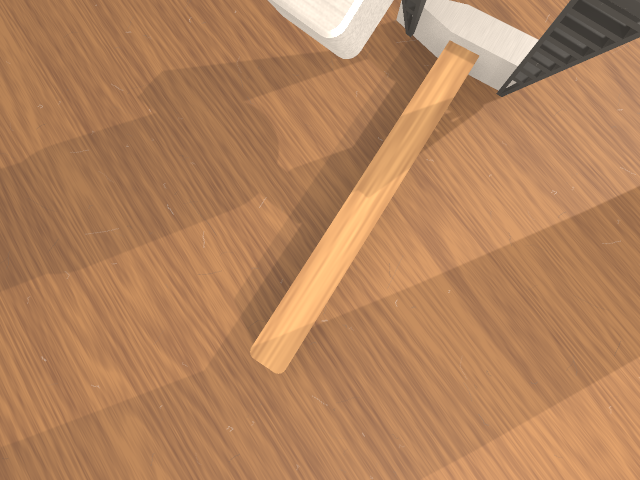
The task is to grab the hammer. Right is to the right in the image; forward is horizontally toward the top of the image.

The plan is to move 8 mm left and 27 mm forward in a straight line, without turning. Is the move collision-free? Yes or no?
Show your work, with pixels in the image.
Path of the gripper's tip: (454, 62) to (440, 29)
Height above the table: 8 mm to 8 mm
After 7 mm, a finger hits the hammer at (509, 61).
Answer: No
